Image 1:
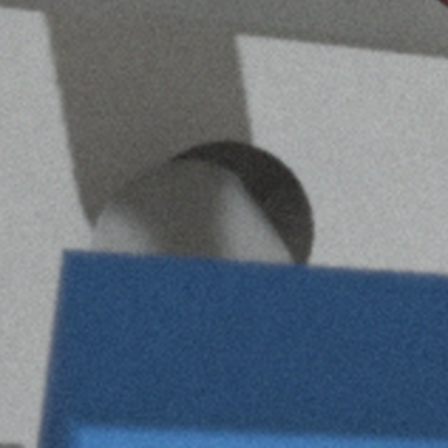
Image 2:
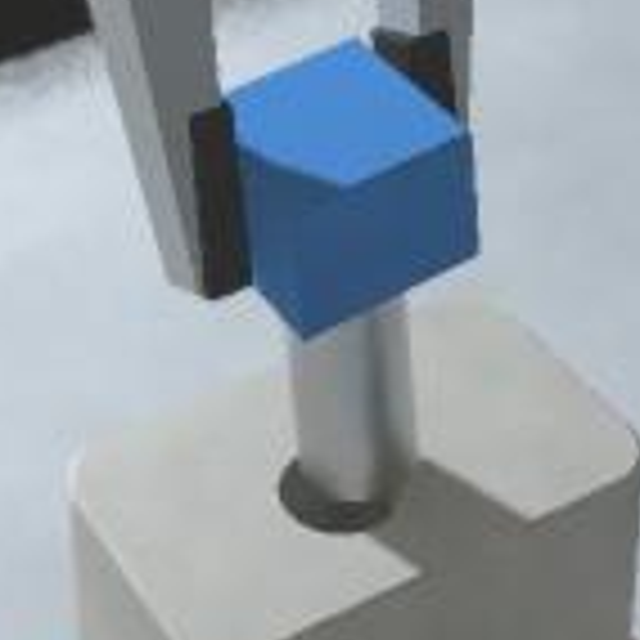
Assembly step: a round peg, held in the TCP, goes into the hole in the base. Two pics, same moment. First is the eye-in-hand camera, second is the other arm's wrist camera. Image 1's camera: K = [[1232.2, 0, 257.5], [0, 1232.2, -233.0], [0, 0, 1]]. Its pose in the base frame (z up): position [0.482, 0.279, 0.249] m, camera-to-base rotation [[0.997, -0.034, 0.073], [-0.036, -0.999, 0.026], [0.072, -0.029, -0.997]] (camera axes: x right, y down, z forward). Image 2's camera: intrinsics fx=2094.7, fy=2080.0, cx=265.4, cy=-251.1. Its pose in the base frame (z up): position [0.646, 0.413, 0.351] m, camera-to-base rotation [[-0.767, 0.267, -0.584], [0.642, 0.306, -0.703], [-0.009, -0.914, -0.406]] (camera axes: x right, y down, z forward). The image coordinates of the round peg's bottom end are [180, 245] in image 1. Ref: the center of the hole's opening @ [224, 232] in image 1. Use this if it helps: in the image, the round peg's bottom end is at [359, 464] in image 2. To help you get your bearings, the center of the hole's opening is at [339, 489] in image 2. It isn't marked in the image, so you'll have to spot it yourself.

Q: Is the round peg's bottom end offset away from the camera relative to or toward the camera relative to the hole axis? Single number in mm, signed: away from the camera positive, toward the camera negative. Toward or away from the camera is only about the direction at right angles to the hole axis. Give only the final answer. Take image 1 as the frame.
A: +0.2
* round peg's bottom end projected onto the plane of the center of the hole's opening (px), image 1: [179, 239]

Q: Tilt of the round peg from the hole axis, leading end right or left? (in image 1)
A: left

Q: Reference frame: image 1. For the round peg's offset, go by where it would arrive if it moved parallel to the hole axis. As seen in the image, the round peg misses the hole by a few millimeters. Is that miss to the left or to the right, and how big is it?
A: To the left, 4.4 mm

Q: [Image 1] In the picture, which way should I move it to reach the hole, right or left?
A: right
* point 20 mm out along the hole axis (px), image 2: [340, 382]
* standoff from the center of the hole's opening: 1.8 mm
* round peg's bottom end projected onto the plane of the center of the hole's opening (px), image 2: [359, 473]
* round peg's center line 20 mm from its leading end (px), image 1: [207, 332]
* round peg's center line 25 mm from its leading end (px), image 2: [347, 338]
